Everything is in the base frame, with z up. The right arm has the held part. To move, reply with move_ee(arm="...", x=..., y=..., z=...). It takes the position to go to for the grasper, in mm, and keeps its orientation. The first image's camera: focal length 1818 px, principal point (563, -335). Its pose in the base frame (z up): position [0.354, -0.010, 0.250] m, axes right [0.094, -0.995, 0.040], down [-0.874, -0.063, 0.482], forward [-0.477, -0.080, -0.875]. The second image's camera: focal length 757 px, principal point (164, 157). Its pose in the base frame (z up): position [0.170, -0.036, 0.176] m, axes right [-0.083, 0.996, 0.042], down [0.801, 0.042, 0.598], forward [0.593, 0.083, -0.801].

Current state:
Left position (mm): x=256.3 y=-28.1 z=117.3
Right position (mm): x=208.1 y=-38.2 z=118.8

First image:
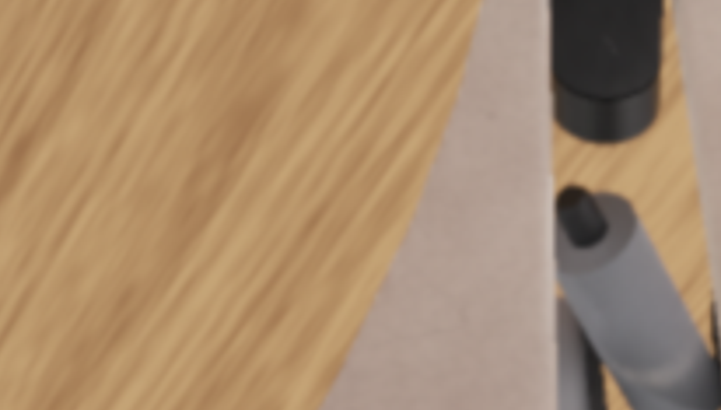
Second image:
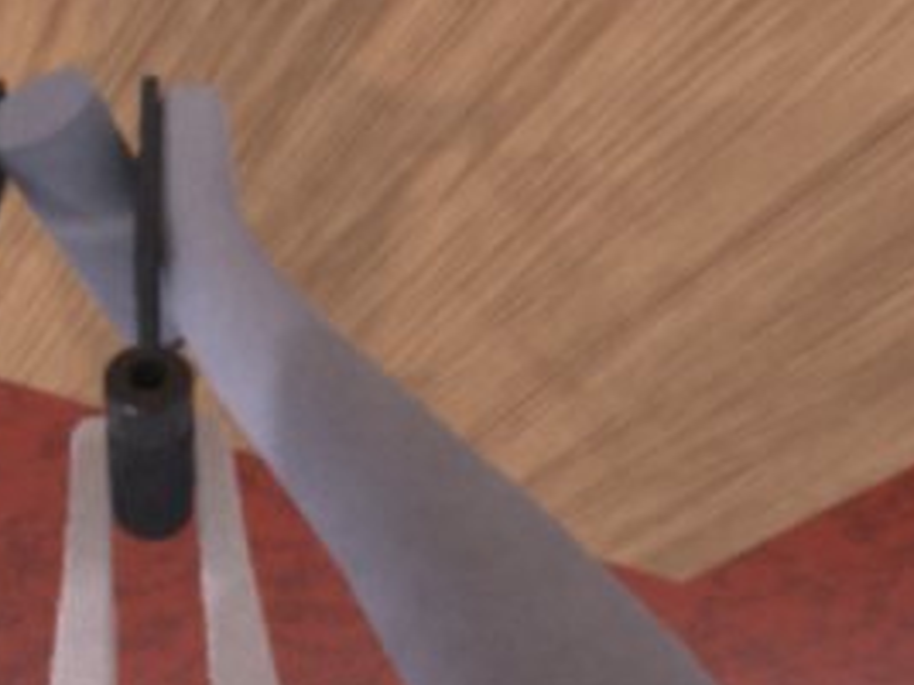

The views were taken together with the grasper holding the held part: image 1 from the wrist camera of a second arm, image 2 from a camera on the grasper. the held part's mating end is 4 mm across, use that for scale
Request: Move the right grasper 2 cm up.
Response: move_ee(arm="right", x=208.1, y=-38.2, z=138.8)

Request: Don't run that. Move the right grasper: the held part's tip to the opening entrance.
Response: move_ee(arm="right", x=217.3, y=-40.7, z=116.5)
